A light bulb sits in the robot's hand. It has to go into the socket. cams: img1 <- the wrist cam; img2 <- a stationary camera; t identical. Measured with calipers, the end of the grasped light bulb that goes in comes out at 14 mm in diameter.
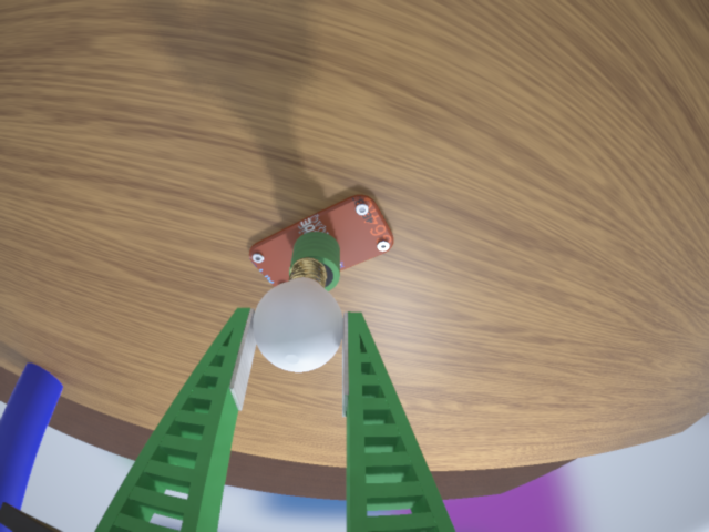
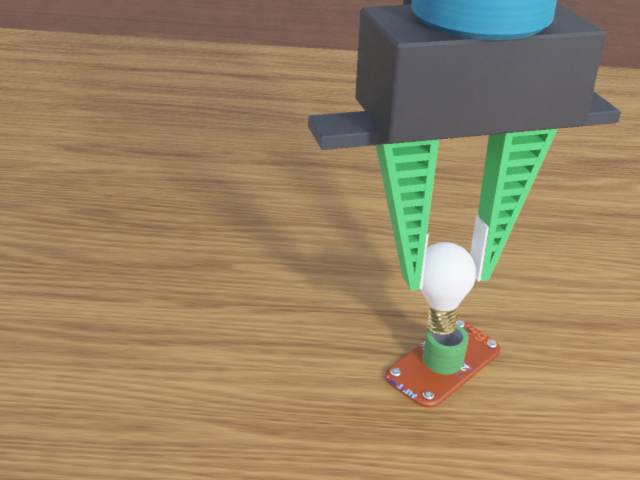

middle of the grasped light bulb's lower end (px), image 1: (308, 272)
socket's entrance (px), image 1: (314, 275)
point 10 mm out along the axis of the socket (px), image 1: (312, 293)
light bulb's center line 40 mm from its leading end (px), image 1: (294, 346)
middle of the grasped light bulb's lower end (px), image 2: (441, 327)
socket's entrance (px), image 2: (447, 335)
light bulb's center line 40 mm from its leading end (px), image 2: (446, 256)
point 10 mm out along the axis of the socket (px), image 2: (450, 319)
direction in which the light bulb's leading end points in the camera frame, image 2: [0.02, 0.88, 0.48]
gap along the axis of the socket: 2 mm
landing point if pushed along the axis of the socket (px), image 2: (441, 330)
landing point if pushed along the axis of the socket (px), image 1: (309, 268)

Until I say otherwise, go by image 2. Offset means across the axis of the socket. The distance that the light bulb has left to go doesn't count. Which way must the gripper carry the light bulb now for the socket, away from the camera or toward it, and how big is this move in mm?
Toward the camera, 2 mm.

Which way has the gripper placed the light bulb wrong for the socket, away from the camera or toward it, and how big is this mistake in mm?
Away from the camera, 2 mm.

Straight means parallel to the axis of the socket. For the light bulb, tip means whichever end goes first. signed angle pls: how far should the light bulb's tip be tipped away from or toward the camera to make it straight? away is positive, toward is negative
+7°

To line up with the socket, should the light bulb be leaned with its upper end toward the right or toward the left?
Its upper end should be leaned toward the right.

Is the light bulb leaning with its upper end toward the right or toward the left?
Its upper end is leaning toward the left.

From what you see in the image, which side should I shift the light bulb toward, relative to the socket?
The right

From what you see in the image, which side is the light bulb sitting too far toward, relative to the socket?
The left

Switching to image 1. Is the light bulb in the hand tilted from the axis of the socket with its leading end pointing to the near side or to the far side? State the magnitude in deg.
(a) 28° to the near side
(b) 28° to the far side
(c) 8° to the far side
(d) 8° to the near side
c

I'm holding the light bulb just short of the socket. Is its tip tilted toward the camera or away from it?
Away from the camera.
